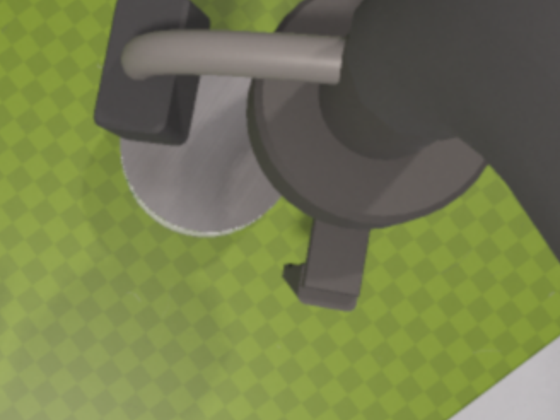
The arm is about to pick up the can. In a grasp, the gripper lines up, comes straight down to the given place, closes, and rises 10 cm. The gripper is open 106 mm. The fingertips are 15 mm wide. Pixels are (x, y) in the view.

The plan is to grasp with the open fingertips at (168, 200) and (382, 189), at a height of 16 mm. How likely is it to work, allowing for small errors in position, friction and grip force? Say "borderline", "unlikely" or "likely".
unlikely
